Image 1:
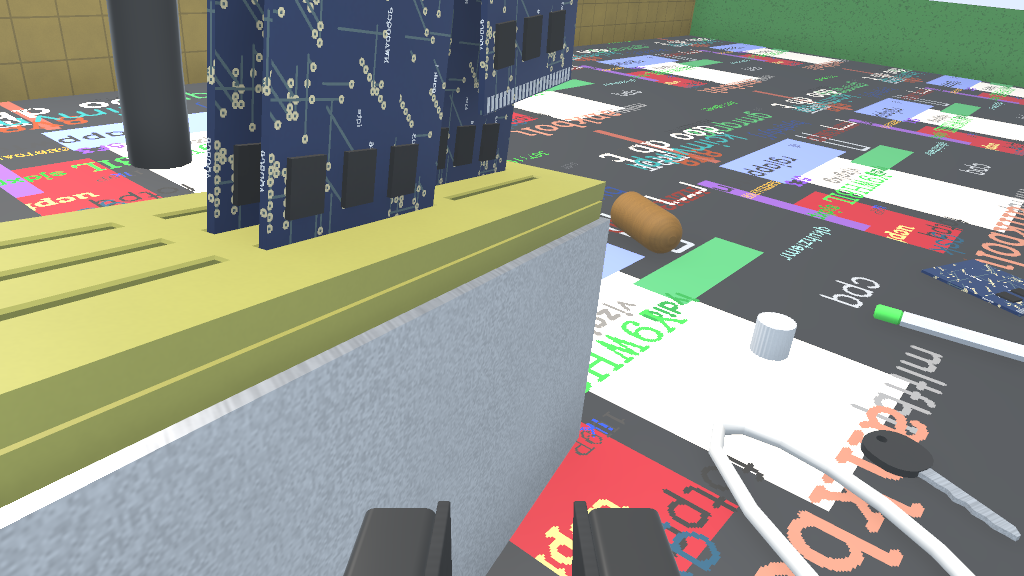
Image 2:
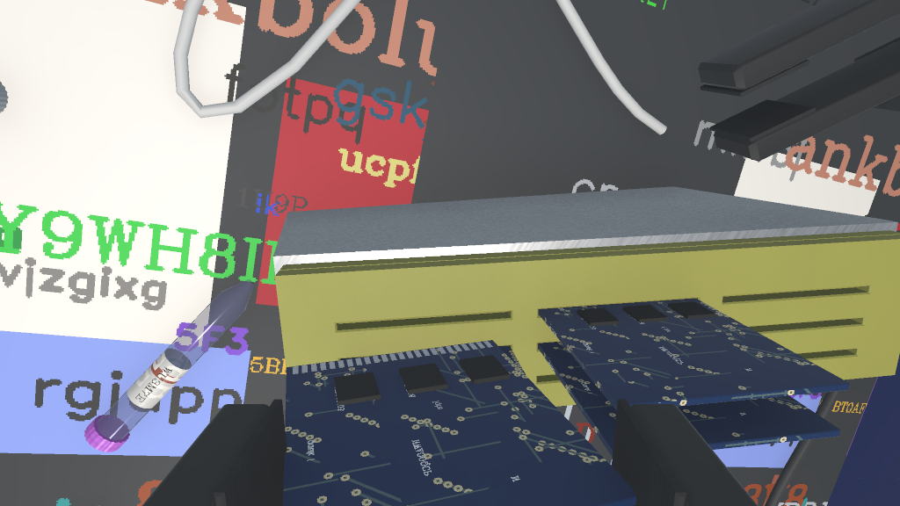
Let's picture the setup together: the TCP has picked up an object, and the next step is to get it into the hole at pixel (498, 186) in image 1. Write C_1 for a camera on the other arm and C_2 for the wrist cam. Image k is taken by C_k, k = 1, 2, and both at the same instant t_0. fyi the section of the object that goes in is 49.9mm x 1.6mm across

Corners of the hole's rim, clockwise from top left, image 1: [445, 197], [533, 175], [540, 176], [453, 199]
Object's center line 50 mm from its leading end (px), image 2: [461, 501]
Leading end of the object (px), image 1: [529, 95]
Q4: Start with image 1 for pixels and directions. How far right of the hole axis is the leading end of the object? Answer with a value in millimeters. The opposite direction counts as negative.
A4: 4.7
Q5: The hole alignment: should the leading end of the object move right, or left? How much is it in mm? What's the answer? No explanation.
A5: Left, 4.7 mm
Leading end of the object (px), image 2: [395, 355]
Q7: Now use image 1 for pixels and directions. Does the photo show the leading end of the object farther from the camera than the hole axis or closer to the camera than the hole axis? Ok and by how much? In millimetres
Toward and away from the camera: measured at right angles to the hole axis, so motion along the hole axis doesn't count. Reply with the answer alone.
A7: Farther, 7.6 mm
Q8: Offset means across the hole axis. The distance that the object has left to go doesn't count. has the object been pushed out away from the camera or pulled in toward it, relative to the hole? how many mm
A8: pushed out away from the camera, 7.6 mm
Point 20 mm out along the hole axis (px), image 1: [508, 107]
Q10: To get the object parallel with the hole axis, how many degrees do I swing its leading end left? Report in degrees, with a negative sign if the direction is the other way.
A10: 4
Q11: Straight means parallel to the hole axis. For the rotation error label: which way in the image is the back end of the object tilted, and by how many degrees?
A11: Left, 4°
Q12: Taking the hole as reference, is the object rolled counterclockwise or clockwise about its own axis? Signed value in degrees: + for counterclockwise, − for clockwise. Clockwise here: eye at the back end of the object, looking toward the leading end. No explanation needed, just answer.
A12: -2
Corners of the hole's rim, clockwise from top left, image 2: [336, 324], [511, 311], [511, 318], [337, 331]
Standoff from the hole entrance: 22.9 mm
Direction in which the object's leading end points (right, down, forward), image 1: [-0.05, 0.88, 0.47]
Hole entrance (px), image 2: [425, 321]
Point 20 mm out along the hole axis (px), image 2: [431, 351]
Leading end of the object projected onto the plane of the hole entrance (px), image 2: [394, 319]
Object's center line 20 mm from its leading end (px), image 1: [534, 13]
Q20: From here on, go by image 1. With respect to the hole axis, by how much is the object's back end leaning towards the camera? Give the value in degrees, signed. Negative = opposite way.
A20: 9
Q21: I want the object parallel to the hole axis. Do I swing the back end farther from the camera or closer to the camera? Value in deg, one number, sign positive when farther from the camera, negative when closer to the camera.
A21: 9
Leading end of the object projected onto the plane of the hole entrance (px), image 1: [516, 183]
